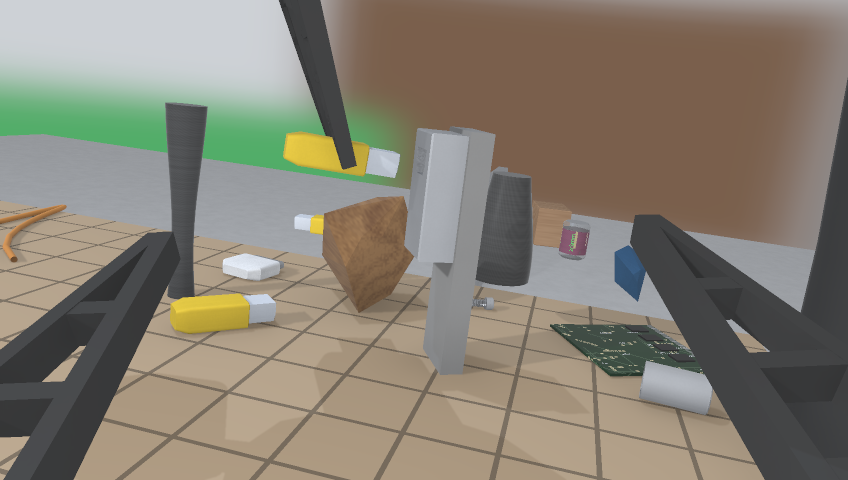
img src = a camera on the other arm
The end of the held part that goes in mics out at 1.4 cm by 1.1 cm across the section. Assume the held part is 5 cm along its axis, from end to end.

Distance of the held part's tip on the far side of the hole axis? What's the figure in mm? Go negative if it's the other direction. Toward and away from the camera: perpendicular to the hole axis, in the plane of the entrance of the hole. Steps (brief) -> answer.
Tip at (395, 164), hole at (420, 160)
Gap along the axis ≈ 9.7 mm
Pushed straight in, it lands at (415, 166)
Its miss has a component of 4.8 px away from the camera
Scale that way ≈ 0.6 px/mm
Offset = 4.8 / 0.6 = 8.0 mm
So: +8.0

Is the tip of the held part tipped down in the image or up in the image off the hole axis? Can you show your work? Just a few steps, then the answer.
Tip at (395, 164)
30 mm back along its center line: (330, 153)
If it were straight, that would be at (329, 159)
The difference has a component of 5.9 px up in the image
At about 2.28 px/mm, that's 5.9 / 2.28 = 2.6 mm
Its rear end leans asin(2.6 / 30) = 5° that way, so its tip points down in the image
So: Down

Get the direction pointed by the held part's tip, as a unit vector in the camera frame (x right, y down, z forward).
[0.95, 0.13, 0.29]

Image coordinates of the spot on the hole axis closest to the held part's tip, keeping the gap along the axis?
(399, 159)
